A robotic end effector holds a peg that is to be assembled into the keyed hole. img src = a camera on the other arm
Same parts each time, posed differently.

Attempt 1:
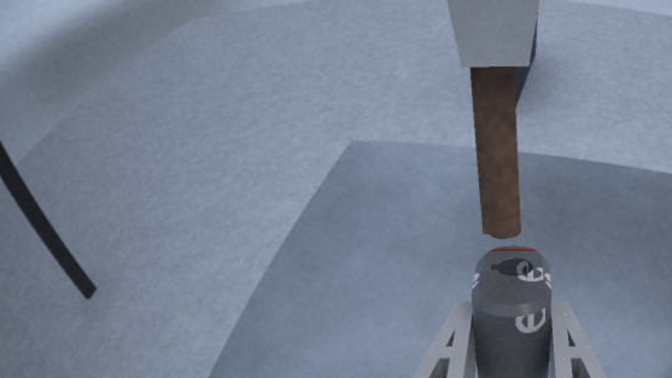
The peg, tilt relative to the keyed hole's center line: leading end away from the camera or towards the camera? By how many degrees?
0°
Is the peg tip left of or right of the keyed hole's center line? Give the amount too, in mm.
2.3 mm left

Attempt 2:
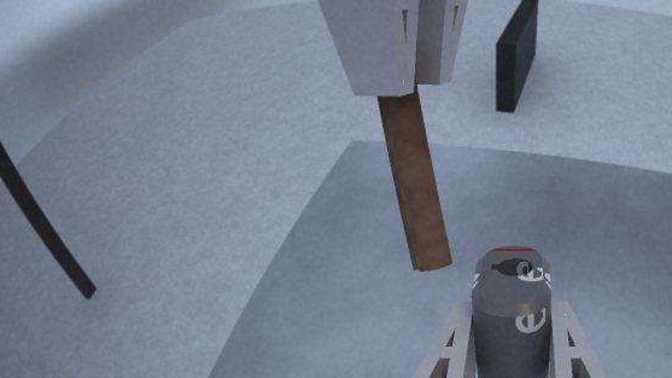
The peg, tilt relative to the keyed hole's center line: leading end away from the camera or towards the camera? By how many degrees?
18° towards
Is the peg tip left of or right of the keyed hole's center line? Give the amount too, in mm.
19.0 mm left

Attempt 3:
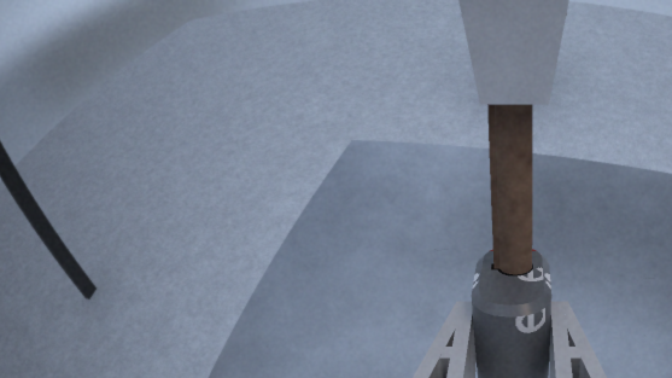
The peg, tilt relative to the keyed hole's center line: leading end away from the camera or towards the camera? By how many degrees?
0°
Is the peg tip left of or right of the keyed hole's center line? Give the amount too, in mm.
0.2 mm right

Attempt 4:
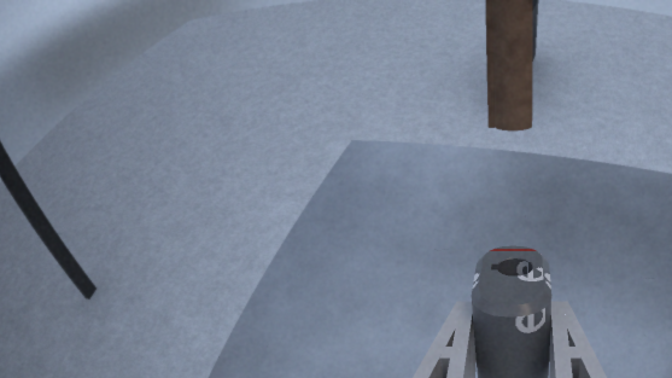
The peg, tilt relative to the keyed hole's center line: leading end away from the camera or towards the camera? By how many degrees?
0°
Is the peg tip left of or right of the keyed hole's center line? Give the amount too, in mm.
0.0 mm

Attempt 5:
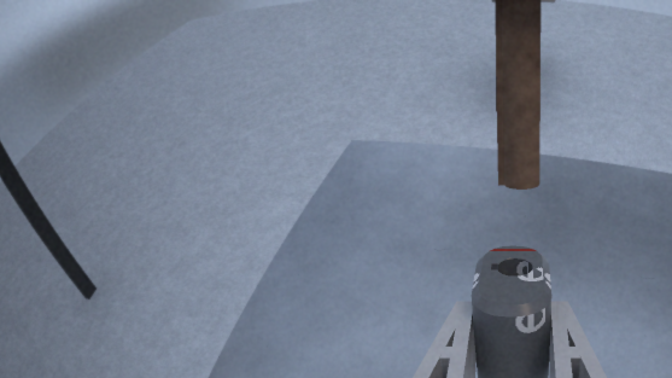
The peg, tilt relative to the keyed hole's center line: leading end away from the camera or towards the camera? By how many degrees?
3° towards
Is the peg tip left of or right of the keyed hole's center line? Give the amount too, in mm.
1.8 mm right

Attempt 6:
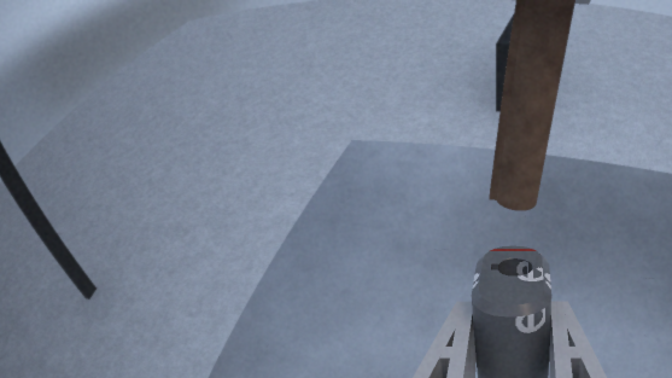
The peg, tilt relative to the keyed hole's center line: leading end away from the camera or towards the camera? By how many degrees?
8° away
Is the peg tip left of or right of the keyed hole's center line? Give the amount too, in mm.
0.5 mm right

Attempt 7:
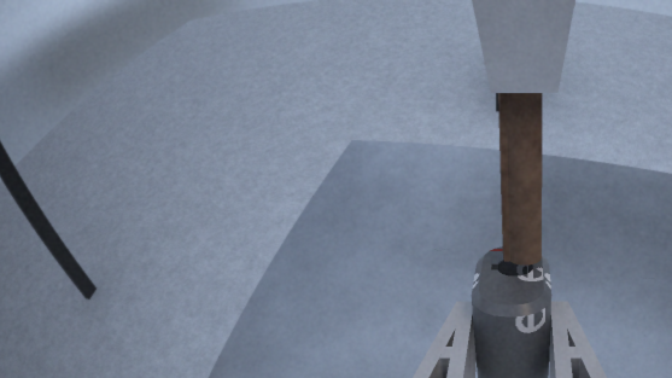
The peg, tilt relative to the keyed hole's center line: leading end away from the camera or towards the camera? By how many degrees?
3° towards
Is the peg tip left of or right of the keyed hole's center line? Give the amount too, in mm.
2.5 mm right

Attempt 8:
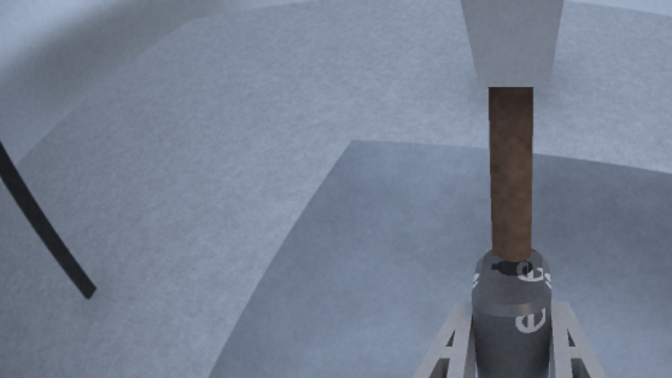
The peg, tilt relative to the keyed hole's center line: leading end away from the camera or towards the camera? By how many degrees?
0°
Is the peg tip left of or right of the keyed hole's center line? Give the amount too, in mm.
0.0 mm
